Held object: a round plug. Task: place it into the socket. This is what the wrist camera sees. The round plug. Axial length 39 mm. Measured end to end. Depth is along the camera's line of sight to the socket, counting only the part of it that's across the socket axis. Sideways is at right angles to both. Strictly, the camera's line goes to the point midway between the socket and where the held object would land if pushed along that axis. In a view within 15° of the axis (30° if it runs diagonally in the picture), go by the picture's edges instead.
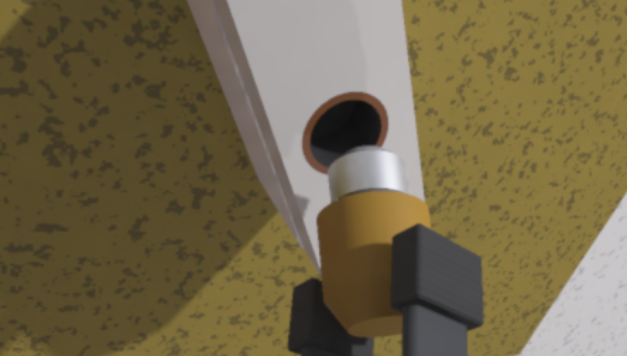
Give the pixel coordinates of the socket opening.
[346, 135]
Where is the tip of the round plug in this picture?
[366, 160]
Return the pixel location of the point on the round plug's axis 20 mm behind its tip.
[376, 242]
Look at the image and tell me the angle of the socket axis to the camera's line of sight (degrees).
42
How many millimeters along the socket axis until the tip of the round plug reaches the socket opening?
10 mm
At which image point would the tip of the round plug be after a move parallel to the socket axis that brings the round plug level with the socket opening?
[346, 135]
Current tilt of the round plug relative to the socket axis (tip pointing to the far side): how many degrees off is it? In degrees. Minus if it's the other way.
-12
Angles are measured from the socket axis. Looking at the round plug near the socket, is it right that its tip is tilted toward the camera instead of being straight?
Yes
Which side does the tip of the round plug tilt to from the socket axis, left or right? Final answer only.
right
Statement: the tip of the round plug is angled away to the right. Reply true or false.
true
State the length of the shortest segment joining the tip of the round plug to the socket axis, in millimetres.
0
